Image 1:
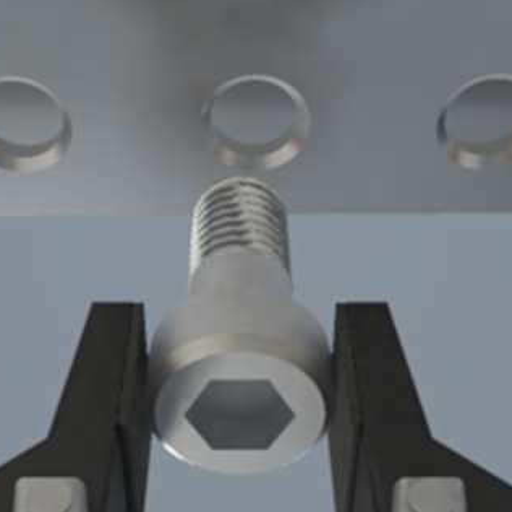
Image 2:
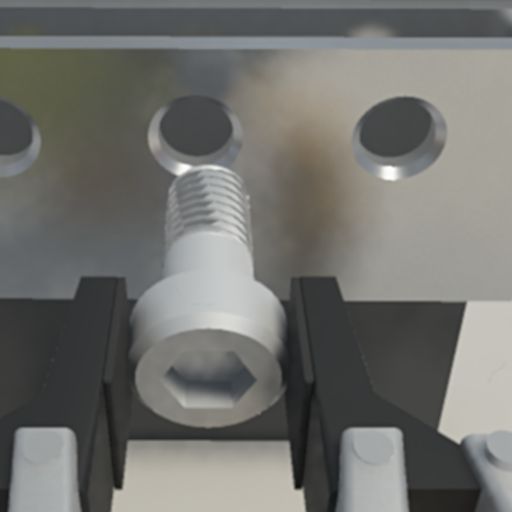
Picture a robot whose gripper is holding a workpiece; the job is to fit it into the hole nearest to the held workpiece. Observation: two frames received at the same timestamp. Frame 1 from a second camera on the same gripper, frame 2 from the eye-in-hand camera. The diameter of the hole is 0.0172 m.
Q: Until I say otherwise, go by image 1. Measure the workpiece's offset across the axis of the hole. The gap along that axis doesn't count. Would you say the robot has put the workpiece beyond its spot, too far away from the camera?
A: Yes
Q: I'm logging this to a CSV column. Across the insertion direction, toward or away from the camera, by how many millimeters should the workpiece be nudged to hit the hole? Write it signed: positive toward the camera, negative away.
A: 1.5
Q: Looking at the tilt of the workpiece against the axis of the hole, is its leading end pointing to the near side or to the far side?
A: Far side
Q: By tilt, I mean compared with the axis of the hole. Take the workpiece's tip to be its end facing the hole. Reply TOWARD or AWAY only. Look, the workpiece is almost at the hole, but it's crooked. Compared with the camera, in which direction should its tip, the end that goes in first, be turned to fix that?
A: TOWARD
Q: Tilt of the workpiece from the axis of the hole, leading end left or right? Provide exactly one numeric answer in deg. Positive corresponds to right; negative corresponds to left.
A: 1
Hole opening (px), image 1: (254, 124)
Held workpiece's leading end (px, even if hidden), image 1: (240, 214)
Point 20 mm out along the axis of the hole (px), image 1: (257, 184)
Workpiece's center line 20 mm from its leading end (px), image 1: (240, 287)
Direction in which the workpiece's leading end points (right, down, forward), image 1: [0.00, -0.54, 0.84]
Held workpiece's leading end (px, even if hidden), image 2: (207, 196)
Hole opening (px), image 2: (195, 138)
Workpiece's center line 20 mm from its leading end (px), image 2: (208, 264)
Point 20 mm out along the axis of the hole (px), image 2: (193, 185)
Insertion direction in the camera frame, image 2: [0.01, -0.54, 0.84]
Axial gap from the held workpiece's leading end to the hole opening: 26.5 mm
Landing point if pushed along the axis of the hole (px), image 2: (209, 132)
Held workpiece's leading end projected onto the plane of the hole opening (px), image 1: (238, 131)
